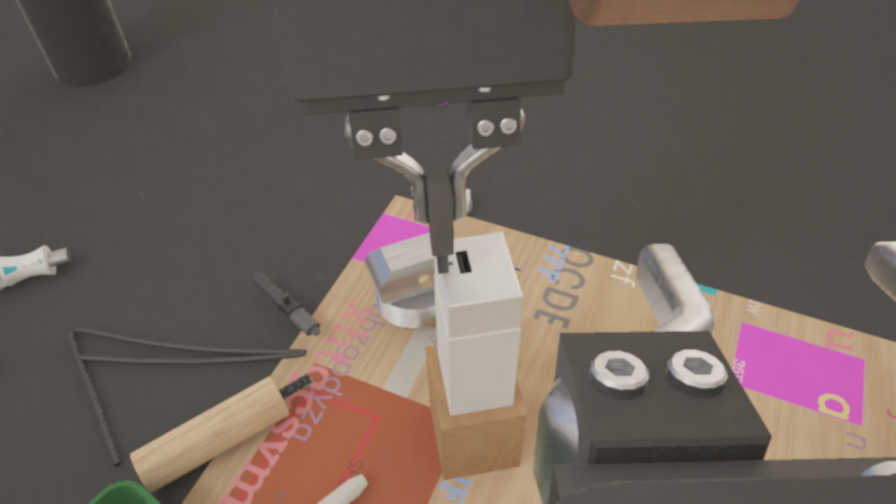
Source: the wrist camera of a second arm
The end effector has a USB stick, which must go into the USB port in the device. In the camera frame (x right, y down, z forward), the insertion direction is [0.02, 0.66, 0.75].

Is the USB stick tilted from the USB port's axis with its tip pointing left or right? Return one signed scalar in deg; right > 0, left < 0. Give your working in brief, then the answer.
Tip at (442, 263)
30 mm back along its center line: (440, 210)
If it were straight, that would be at (440, 212)
The difference has a component of 0.1 px right
At about 2.6 px/mm, that's 0.1 / 2.6 = 0.0 mm
Its back end leans asin(0.0 / 30) = 0° that way
Answer: 0
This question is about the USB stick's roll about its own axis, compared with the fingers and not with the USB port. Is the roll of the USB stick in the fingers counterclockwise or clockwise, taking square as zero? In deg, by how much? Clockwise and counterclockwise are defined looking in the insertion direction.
0 deg
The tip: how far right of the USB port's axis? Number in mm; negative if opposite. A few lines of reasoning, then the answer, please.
Tip at (442, 263), USB port at (463, 261)
Gap along the axis ≈ 1.7 mm
Pushed straight in, it lands at (442, 265)
Its miss has a component of 21.4 px left
Scale that way ≈ 2.38 px/mm
Offset = 21.4 / 2.38 = 9.0 mm
Answer: -9.0
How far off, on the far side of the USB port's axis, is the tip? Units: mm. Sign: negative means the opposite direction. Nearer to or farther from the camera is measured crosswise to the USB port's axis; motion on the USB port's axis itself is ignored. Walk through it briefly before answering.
Tip at (442, 263), USB port at (463, 261)
Gap along the axis ≈ 1.7 mm
Pushed straight in, it lands at (442, 265)
Its miss has a component of 3.5 px closer to the camera
Scale that way ≈ 1.81 px/mm
Offset = 3.5 / 1.81 = 1.9 mm
Answer: -1.9
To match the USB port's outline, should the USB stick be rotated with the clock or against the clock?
against
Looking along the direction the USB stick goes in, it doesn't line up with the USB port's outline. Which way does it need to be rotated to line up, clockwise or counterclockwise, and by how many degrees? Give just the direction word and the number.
counterclockwise 4
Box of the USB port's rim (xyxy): [454, 250, 472, 274]
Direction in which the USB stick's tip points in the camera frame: [0.02, 0.69, 0.73]
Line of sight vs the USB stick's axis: 42 deg
